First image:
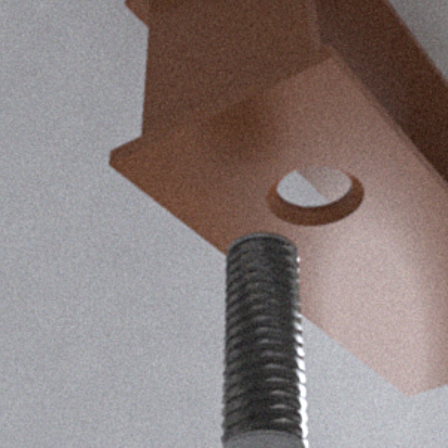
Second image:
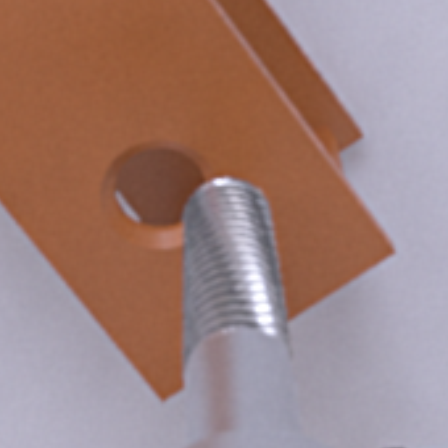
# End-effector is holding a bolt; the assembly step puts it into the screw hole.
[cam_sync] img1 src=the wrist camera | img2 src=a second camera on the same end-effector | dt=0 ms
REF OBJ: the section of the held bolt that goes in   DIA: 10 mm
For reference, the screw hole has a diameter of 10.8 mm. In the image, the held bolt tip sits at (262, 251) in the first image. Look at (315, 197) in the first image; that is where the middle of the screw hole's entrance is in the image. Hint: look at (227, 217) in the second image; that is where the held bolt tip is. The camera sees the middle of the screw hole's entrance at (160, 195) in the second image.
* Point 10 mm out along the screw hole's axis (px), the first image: (321, 258)
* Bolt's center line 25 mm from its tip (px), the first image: (264, 432)
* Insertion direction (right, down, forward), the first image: [-0.06, -0.72, 0.69]
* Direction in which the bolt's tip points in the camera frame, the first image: [-0.03, -0.71, 0.71]
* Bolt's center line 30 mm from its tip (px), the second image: (240, 396)
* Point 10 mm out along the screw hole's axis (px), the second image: (155, 239)
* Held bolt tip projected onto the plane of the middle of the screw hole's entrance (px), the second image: (226, 183)
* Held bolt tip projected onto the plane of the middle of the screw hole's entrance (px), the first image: (259, 204)
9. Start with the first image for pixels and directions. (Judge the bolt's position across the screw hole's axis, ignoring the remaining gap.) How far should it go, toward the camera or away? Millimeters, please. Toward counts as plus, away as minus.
+0.6 mm
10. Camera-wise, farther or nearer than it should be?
Farther
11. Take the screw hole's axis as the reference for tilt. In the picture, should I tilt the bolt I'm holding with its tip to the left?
Yes
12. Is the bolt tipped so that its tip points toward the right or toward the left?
Its tip points toward the right.
